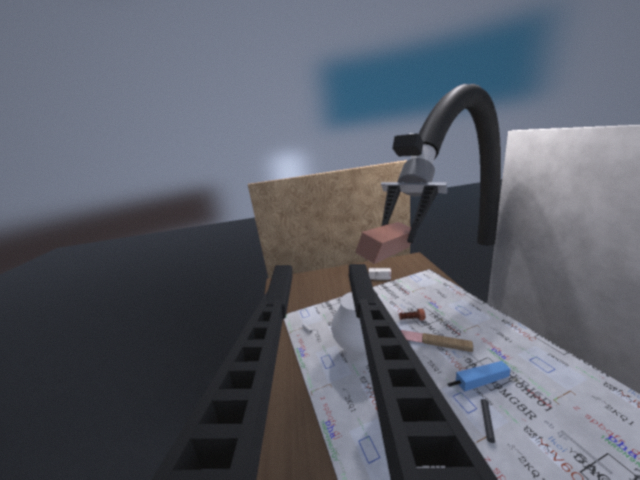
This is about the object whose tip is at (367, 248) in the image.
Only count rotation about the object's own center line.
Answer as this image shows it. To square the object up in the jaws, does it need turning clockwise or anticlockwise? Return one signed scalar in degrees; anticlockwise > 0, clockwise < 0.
19
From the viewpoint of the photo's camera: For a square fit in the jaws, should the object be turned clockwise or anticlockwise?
Anticlockwise
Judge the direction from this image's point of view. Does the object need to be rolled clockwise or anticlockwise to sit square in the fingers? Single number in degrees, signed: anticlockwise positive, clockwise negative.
19
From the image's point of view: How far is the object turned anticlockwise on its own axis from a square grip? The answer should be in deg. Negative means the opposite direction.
-19
